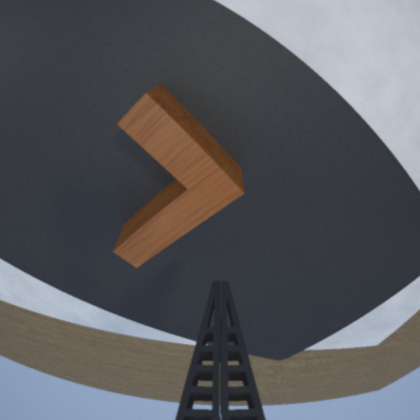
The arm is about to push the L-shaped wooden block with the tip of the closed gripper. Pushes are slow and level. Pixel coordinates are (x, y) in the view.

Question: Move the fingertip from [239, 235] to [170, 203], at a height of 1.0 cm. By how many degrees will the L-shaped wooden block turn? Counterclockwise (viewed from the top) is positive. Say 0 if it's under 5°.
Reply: -19
